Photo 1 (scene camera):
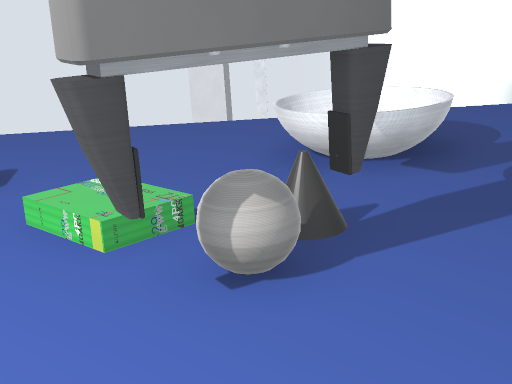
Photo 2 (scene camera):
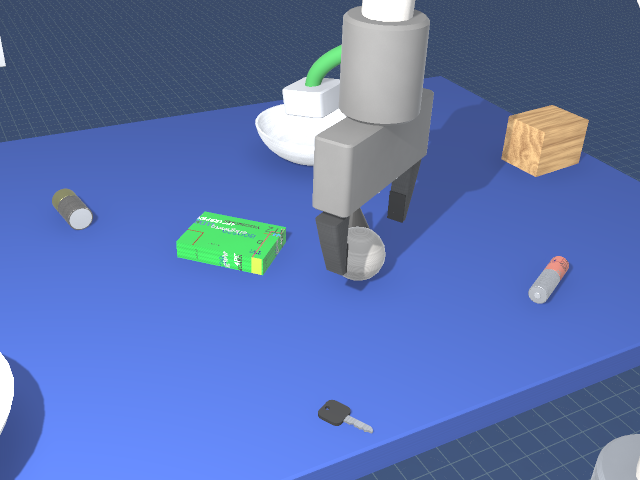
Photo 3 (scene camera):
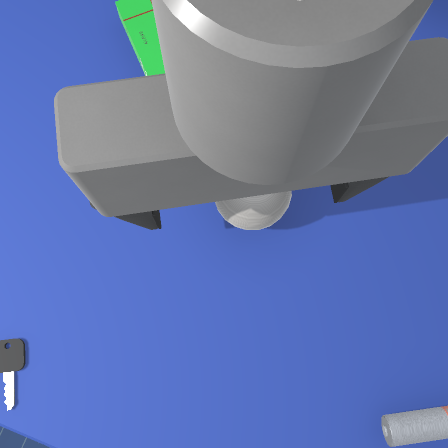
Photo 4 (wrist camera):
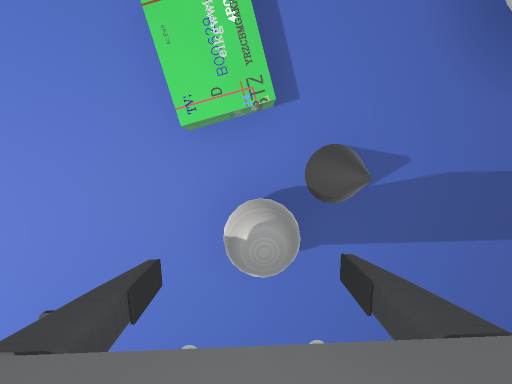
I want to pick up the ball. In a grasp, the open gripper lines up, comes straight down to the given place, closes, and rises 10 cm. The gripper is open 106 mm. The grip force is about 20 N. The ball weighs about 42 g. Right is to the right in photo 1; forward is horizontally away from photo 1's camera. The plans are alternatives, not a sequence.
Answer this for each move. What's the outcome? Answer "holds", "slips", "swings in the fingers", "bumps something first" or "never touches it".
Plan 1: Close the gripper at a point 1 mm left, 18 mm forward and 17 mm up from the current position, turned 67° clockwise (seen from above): never touches it
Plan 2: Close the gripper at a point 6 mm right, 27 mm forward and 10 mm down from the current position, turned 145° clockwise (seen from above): bumps something first
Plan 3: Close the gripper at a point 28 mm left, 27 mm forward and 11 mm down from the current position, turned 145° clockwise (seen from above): slips
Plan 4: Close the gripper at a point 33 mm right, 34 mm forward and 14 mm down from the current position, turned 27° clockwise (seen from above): bumps something first
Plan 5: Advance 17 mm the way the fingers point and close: holds
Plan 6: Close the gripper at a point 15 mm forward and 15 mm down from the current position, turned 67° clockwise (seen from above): holds
